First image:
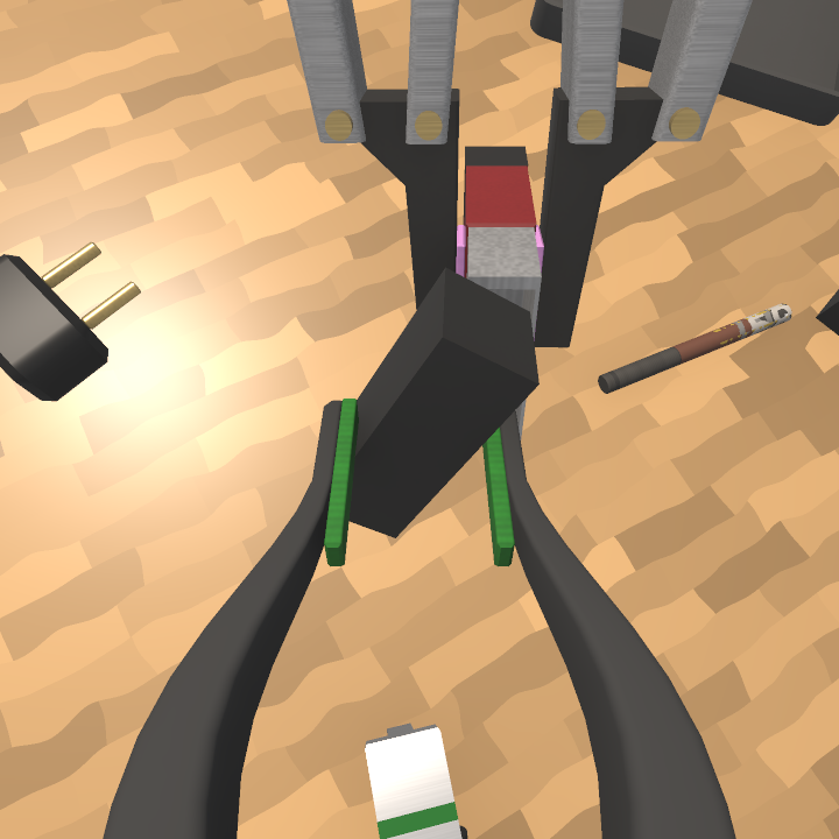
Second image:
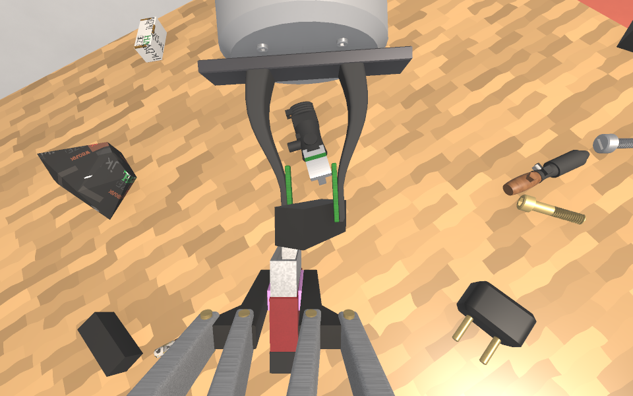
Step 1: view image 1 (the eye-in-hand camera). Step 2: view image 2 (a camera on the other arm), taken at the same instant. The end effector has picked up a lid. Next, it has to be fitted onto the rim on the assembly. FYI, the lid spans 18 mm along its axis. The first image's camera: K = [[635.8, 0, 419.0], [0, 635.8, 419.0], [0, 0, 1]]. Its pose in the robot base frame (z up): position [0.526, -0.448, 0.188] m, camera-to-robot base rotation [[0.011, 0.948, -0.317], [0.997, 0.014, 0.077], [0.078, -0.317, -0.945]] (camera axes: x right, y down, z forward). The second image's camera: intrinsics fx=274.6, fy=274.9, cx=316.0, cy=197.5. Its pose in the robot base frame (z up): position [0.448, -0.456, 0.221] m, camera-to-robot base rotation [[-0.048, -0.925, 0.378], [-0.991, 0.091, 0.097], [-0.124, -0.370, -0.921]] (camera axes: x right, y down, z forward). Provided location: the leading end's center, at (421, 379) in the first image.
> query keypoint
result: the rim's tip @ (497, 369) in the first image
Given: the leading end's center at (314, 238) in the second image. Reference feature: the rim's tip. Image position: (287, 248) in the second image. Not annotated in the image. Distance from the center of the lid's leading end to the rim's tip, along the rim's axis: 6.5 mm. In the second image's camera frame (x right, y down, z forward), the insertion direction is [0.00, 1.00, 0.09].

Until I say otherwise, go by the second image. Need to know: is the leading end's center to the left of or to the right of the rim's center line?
right
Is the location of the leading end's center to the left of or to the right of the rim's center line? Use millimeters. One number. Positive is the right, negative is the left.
14.0
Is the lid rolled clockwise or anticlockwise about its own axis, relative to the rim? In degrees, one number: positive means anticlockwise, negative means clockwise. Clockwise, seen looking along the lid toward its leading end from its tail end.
-30
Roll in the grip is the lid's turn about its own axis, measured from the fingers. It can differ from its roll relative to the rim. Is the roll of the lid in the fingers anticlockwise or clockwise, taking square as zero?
clockwise
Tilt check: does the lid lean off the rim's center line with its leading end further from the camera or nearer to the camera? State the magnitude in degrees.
0°
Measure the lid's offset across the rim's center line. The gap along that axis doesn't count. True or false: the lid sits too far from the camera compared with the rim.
False
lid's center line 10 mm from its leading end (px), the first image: (418, 417)
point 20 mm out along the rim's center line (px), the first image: (501, 446)
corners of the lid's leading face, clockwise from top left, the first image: (445, 266), (530, 310), (402, 465), (331, 436)
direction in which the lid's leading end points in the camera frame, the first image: [0.05, -0.69, 0.72]
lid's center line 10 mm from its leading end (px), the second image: (314, 219)
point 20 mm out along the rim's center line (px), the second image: (287, 211)
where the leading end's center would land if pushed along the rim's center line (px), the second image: (314, 250)
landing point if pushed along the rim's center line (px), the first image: (422, 357)
